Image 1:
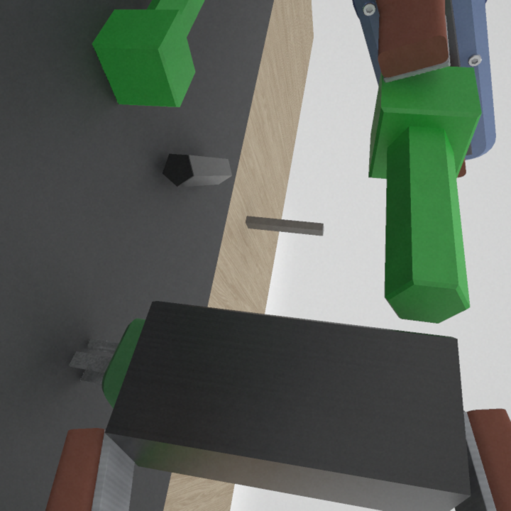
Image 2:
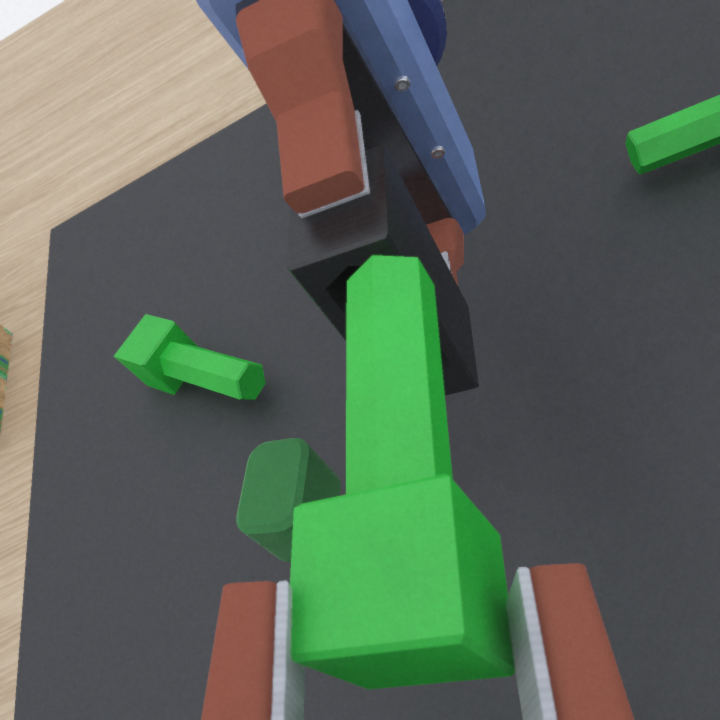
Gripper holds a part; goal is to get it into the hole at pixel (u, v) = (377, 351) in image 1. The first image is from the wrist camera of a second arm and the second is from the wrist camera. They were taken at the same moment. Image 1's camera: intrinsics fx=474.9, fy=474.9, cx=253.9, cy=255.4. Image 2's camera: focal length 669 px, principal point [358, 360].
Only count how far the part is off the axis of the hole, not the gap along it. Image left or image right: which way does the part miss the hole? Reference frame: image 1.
Image right

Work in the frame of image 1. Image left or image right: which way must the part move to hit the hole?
Image left

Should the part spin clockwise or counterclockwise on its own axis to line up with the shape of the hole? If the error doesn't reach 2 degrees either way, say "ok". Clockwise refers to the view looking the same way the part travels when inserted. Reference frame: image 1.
ok

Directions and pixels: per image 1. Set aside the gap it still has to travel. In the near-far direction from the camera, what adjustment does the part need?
Move it farther from the camera.

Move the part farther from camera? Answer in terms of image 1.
Yes
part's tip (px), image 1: [426, 305]
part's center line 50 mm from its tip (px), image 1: [420, 166]
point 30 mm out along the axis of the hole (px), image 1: [380, 258]
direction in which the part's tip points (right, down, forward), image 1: [-0.18, 0.79, -0.59]
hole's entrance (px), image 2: [366, 291]
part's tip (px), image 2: [390, 280]
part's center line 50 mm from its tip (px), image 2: [399, 478]
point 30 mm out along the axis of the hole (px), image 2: [367, 390]
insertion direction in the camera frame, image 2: [-0.01, -0.82, 0.58]
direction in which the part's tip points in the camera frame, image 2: [-0.01, -0.82, 0.58]
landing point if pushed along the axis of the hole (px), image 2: [389, 253]
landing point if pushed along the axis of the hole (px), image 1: [428, 336]
